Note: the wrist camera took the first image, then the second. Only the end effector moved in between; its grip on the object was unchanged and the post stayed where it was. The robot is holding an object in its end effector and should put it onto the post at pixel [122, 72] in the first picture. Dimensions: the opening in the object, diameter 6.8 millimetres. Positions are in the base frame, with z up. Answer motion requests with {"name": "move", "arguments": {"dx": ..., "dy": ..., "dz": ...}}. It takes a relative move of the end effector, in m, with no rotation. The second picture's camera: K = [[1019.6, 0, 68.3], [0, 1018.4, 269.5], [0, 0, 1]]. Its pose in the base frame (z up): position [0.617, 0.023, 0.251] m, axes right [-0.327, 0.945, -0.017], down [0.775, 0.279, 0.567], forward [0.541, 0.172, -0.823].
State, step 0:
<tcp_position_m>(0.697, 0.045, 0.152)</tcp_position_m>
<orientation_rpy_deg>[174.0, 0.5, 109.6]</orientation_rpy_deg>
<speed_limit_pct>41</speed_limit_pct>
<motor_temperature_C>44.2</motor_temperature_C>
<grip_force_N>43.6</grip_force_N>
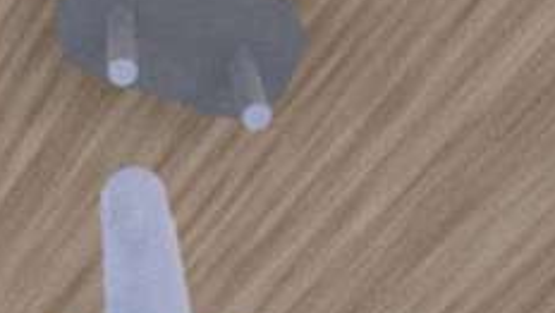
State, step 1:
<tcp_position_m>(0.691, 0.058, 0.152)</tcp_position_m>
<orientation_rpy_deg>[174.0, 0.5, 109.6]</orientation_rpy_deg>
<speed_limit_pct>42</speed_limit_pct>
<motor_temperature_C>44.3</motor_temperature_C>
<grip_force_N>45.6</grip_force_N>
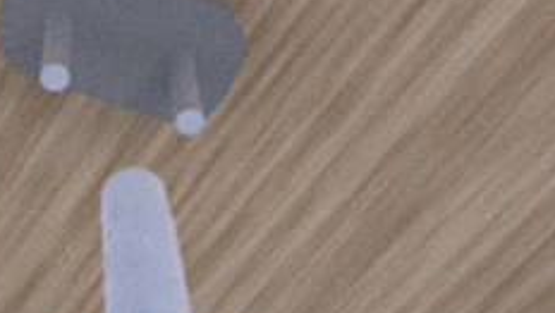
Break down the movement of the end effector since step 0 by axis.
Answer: (-0.006, 0.013, 0.000)
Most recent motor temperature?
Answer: 44.3 C
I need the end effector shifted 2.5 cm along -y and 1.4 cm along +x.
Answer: {"name": "move", "arguments": {"dx": 0.014, "dy": -0.025, "dz": 0.000}}
